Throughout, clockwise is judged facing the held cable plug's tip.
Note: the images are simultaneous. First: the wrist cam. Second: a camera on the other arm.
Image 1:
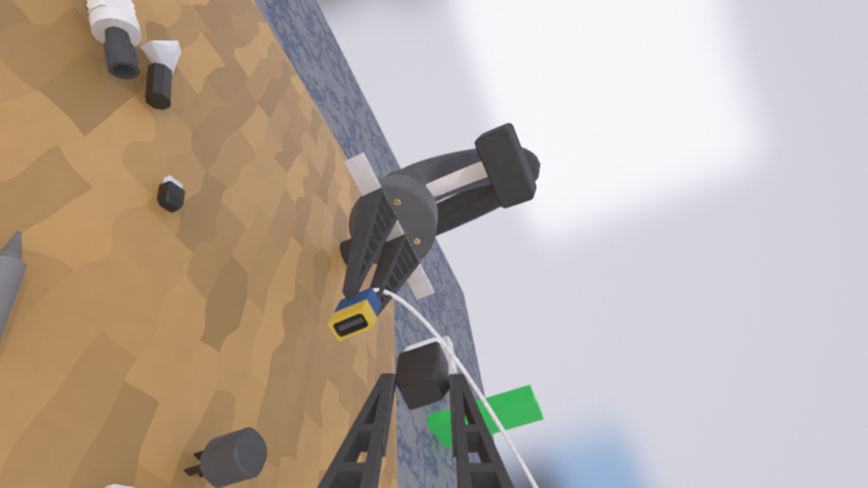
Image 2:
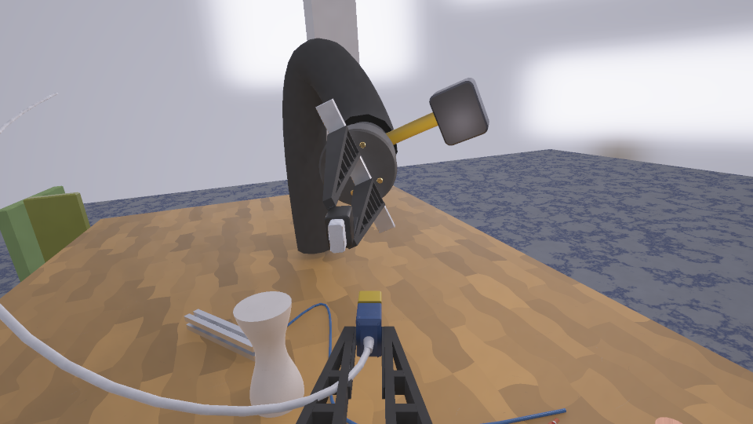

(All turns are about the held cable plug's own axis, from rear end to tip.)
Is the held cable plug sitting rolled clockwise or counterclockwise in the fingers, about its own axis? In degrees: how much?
21° clockwise
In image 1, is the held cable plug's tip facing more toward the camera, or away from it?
away
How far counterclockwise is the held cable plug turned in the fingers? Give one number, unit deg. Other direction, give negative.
-21
